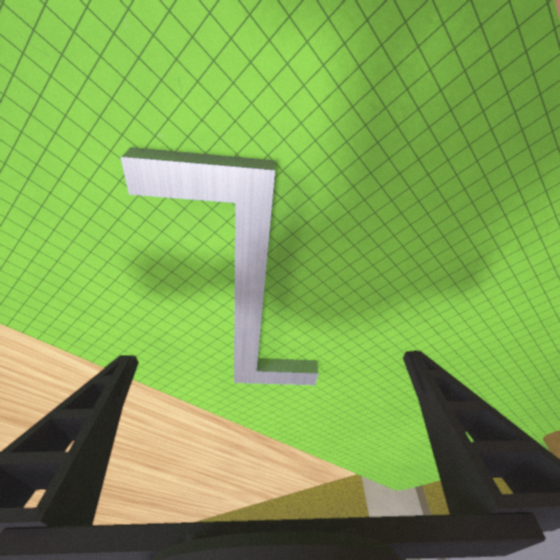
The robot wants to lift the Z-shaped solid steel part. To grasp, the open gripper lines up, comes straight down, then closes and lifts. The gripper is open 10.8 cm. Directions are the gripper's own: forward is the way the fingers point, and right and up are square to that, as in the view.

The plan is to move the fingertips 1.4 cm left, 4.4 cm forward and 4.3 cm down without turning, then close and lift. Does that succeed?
Yes.

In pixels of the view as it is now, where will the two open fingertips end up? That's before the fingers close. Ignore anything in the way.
(156, 338) and (338, 335)

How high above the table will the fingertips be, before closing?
0.5 cm
